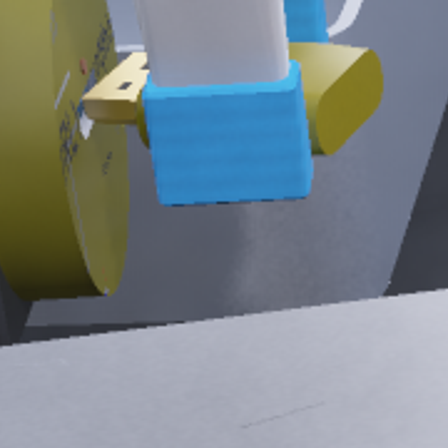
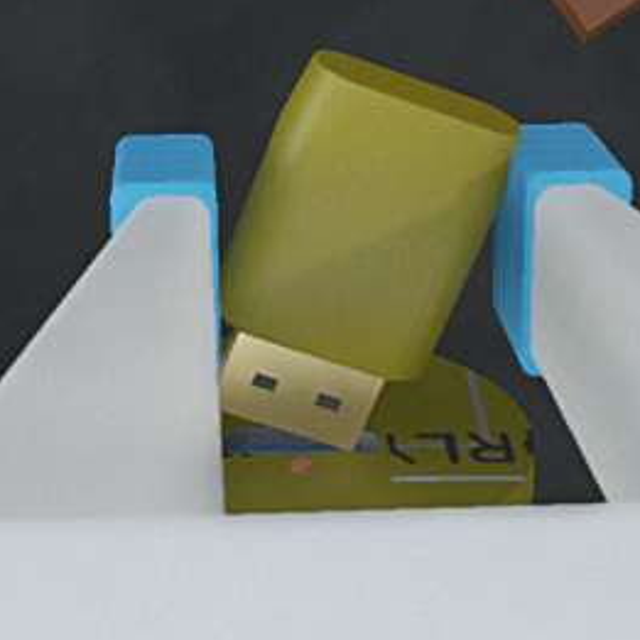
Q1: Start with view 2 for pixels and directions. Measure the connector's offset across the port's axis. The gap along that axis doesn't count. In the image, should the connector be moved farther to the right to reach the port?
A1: Yes
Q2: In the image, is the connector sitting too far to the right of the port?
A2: No
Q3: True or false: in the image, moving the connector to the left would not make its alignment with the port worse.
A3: False
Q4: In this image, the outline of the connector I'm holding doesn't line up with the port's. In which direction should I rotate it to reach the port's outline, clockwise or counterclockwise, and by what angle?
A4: Clockwise, 3°.
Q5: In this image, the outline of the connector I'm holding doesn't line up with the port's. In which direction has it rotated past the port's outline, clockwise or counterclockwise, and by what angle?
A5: Counterclockwise, 3°.
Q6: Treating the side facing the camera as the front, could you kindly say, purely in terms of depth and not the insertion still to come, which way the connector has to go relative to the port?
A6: Toward the back
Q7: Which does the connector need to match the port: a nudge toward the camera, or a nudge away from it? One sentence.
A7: It needs a nudge away from the camera.
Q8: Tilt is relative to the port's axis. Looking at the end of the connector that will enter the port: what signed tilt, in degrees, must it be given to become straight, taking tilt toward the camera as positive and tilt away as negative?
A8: 2°
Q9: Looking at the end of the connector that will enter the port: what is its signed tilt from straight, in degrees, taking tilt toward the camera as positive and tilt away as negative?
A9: -2°
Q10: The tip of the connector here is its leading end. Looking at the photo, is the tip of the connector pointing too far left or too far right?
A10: It's pointing too far left.
